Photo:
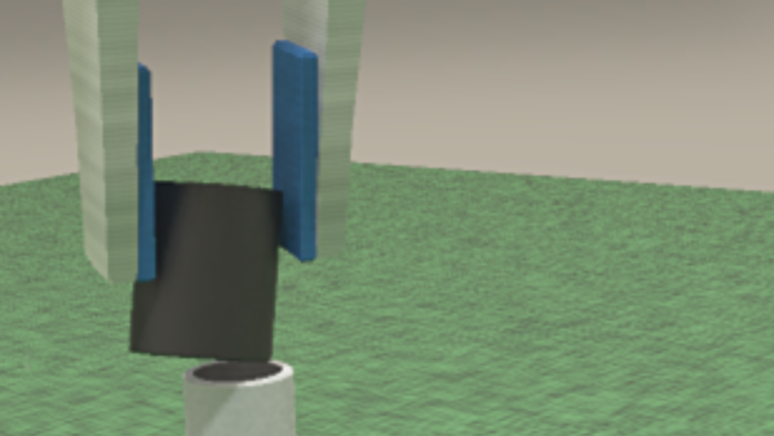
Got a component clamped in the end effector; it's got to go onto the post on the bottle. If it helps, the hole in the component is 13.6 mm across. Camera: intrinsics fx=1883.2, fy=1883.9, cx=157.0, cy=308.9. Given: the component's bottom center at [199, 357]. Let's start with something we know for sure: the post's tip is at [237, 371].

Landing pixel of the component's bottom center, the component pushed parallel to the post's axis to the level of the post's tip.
[200, 374]
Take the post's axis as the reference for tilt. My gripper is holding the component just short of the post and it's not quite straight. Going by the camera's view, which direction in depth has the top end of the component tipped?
Away from the camera
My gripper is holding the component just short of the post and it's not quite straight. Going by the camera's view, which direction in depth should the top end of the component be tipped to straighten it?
Toward the camera
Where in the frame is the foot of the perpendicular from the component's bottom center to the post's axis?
[236, 354]
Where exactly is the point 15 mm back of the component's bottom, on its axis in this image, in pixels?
[208, 225]
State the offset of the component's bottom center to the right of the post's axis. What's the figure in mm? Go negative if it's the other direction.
-4.2
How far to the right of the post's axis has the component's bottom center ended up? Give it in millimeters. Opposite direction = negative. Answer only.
-4.2
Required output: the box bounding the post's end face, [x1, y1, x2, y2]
[182, 358, 292, 384]
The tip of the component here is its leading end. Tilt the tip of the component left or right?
Right
